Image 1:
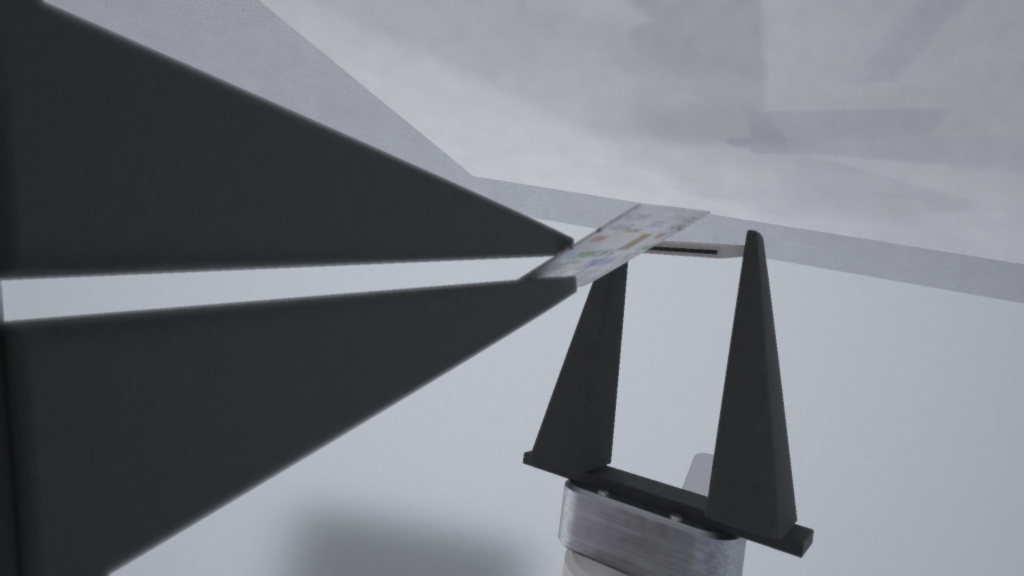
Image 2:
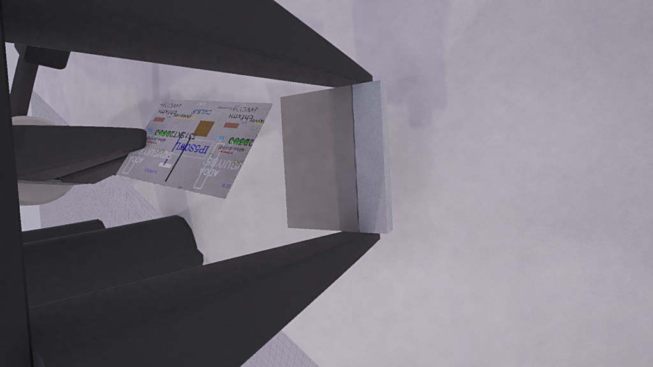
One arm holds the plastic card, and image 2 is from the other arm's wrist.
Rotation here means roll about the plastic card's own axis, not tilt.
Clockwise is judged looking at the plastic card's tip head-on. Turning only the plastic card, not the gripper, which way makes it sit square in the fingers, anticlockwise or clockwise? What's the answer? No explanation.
Anticlockwise
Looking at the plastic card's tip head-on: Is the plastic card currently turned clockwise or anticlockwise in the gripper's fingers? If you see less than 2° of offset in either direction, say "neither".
Clockwise
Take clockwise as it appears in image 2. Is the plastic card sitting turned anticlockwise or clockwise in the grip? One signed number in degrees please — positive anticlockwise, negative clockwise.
-26
